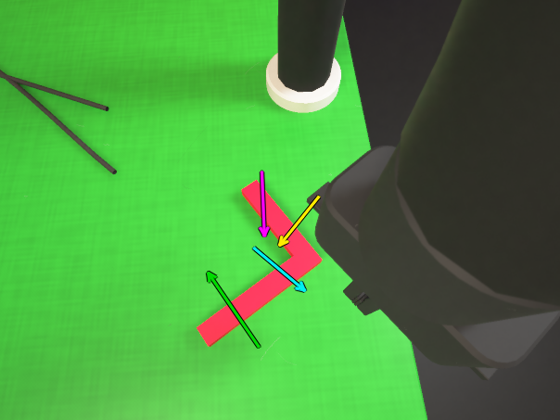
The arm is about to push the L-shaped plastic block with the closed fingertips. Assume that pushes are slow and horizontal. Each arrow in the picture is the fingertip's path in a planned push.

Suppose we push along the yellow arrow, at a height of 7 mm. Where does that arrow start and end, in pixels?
From (318, 196) to (279, 245)

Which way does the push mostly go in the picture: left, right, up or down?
down

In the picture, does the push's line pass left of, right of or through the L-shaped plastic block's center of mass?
Through it

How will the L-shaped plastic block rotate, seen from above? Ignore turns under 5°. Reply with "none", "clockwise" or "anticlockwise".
none
